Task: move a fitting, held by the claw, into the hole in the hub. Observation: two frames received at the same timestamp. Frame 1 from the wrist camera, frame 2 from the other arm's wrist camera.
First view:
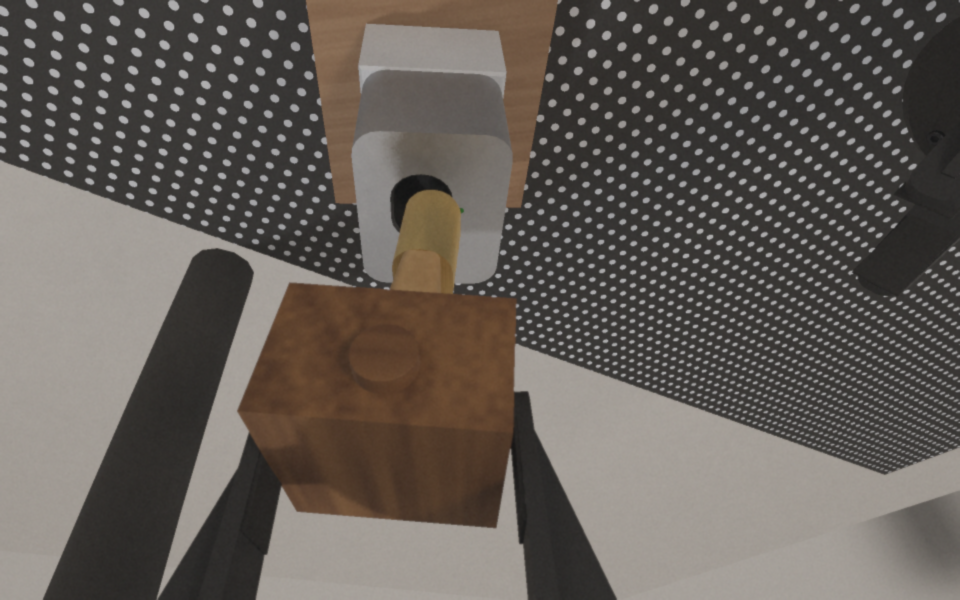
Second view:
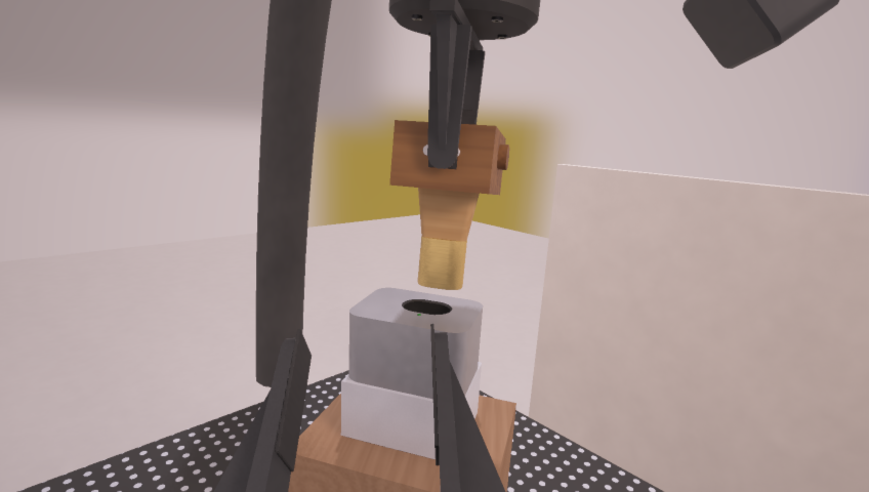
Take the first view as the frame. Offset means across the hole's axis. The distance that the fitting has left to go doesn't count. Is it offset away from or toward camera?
Toward
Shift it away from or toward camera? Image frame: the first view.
Away
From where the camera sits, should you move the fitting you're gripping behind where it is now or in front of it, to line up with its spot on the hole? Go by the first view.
Behind
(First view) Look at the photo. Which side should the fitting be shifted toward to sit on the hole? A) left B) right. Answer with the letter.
A
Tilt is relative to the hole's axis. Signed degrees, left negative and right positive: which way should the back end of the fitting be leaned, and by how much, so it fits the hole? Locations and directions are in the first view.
+7°
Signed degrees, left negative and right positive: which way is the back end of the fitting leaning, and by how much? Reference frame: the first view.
-7°
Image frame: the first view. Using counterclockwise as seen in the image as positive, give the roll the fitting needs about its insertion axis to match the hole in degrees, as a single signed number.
-3
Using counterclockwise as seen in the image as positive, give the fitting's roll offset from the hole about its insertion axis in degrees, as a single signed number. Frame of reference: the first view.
3
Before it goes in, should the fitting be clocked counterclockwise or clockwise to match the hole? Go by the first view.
clockwise
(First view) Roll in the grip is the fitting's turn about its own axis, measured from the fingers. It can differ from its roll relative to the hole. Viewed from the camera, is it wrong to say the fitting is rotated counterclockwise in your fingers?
Yes
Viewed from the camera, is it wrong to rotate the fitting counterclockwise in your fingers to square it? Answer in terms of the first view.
No
